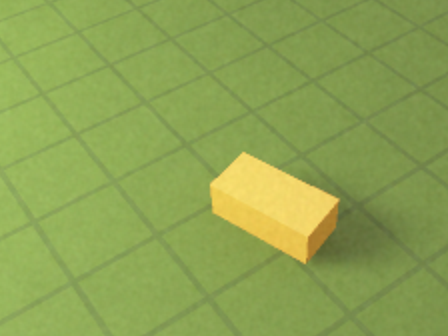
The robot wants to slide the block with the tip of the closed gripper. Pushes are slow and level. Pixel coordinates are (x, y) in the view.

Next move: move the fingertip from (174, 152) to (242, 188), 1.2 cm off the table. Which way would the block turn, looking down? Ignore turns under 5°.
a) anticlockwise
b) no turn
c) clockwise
b
